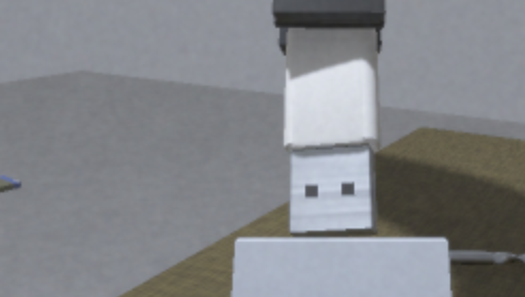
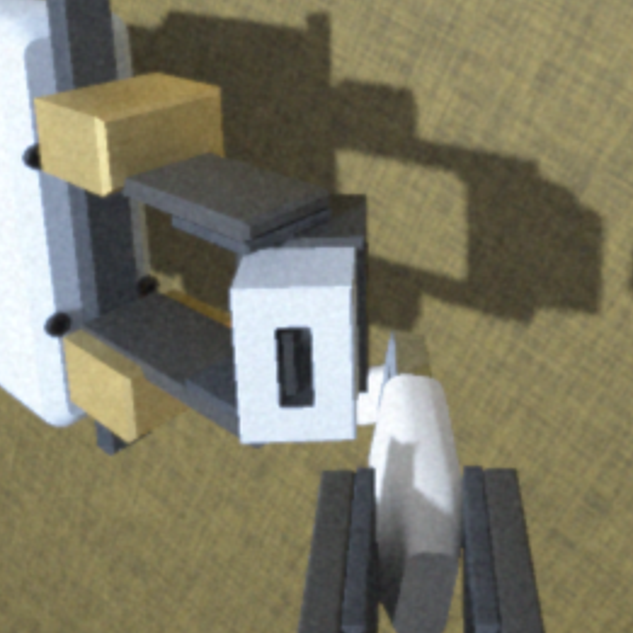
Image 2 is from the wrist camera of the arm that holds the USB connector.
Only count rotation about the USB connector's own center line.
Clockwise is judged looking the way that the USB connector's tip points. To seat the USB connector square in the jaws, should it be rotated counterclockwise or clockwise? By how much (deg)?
11 degrees counterclockwise

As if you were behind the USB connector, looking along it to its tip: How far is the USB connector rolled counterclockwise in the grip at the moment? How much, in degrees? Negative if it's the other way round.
-11
